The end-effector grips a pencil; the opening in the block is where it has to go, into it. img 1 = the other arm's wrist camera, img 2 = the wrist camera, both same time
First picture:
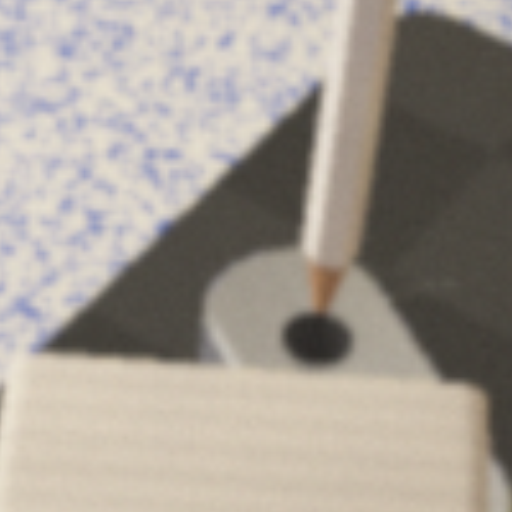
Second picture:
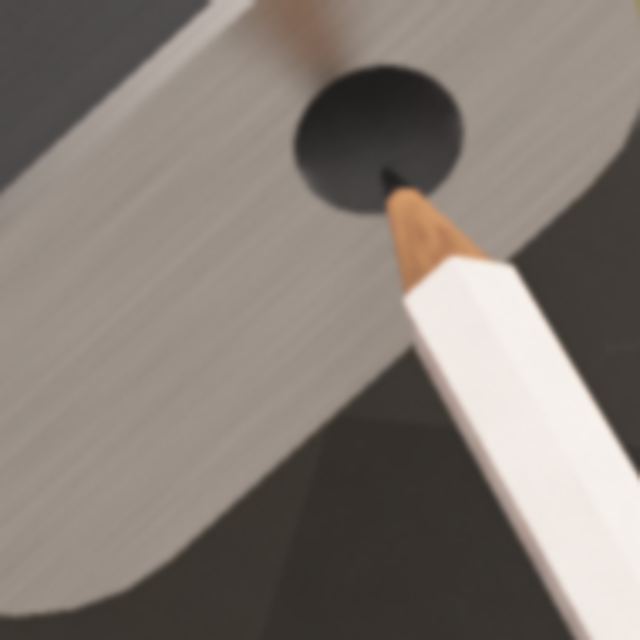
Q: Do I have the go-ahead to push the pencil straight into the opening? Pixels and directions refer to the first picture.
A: Yes. It's lined up and straight, so guide it straight in.
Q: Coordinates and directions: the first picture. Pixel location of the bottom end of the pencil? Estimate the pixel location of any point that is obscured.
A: [319, 325]
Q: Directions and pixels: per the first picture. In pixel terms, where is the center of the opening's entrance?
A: [317, 338]
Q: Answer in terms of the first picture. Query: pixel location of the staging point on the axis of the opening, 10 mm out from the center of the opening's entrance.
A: [325, 287]
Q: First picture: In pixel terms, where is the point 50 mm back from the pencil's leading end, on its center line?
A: [361, 39]
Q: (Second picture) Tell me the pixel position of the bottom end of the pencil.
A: [386, 172]
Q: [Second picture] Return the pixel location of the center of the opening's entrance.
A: [379, 141]
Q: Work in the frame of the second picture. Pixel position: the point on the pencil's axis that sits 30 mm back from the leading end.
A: [558, 473]
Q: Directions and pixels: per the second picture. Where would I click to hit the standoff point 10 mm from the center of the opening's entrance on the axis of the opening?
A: [433, 233]
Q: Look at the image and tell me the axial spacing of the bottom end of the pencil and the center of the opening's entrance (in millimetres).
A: 3.3 mm
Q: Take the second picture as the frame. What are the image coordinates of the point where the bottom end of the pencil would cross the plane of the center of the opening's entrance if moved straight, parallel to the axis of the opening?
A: [369, 142]
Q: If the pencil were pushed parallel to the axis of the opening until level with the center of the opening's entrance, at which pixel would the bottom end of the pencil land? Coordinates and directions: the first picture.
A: [316, 342]
